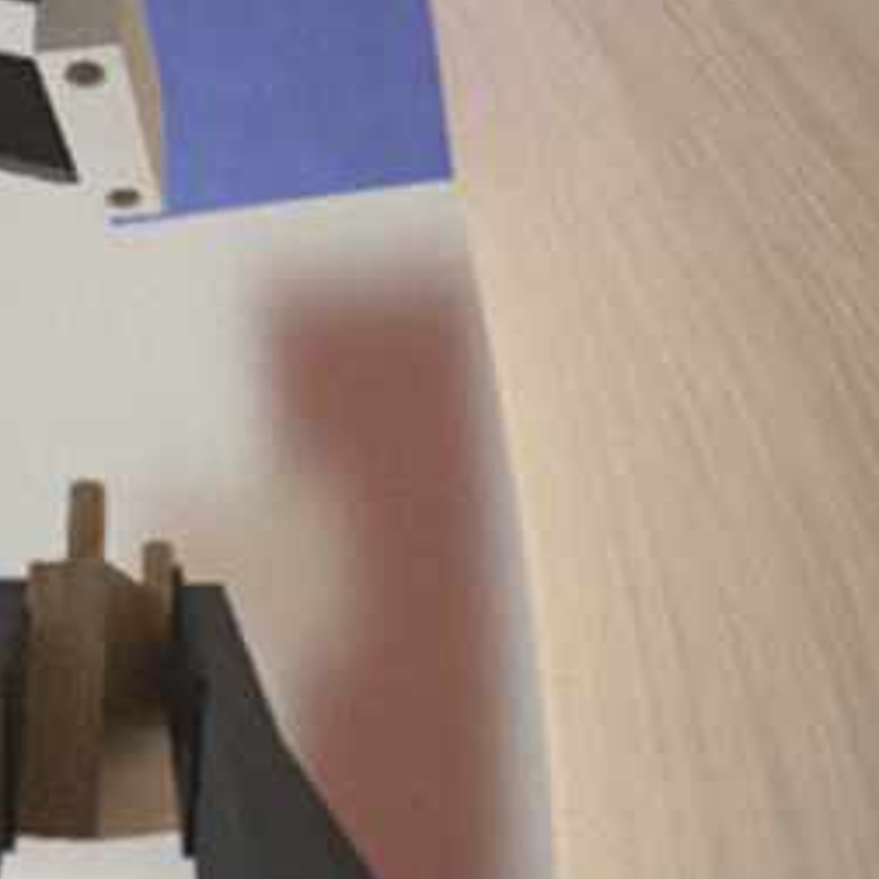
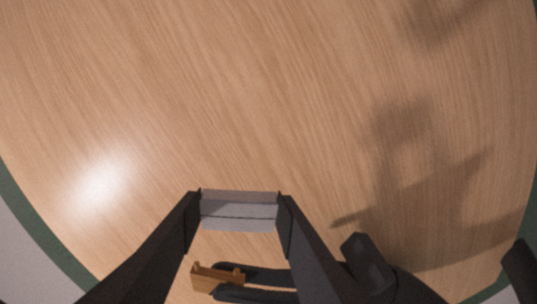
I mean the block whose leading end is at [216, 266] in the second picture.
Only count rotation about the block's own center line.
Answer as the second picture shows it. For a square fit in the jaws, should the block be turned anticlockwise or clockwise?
Anticlockwise

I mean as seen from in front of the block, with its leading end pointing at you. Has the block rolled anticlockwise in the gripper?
No

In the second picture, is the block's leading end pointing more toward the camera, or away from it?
Toward

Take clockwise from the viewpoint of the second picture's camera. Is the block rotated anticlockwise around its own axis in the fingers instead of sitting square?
No
